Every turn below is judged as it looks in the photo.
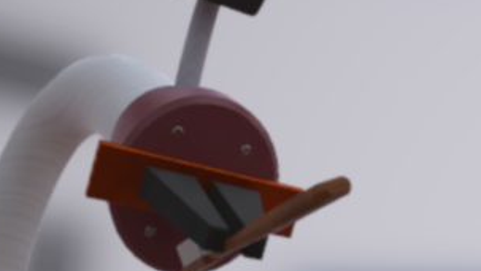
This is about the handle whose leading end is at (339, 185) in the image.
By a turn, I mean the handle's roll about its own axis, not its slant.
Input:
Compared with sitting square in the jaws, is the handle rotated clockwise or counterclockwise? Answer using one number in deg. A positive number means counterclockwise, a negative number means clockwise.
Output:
29
